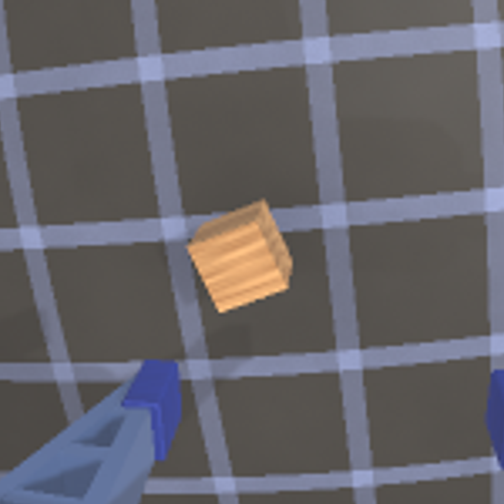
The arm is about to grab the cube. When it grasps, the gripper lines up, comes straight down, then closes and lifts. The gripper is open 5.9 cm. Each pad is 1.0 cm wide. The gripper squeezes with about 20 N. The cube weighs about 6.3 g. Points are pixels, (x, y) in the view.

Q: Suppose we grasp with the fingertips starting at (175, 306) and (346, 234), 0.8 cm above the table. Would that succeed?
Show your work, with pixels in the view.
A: Way in: clear.
The fingers overlap it by 1.3 cm from their tips.
Width at the pads: 2.1 cm
Once gripped, the pads press on it head-on.
Weight: about 6.3 g
Center of mass: (242, 254), 0.9 cm horizontally from the middle of where it's gripped
The pads can hold that.
Answer: Yes.
